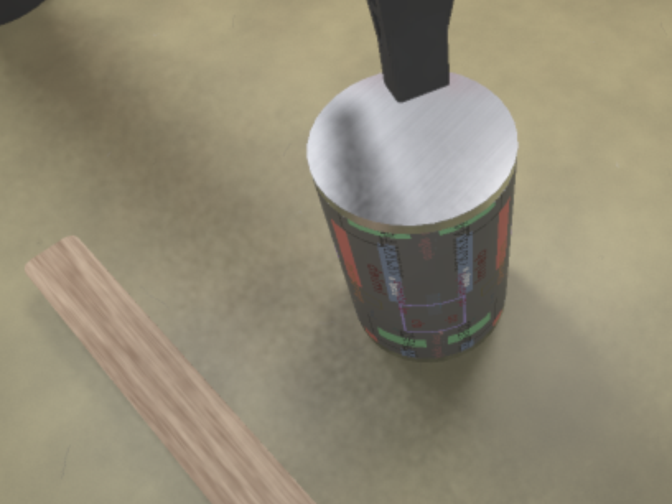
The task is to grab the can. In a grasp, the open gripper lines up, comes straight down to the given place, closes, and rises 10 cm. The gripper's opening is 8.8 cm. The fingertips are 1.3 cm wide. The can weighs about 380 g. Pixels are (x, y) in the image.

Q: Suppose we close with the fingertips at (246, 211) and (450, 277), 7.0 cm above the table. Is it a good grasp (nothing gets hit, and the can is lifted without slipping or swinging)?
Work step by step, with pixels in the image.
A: Way in: a finger hits the can at (452, 218).
Answer: No
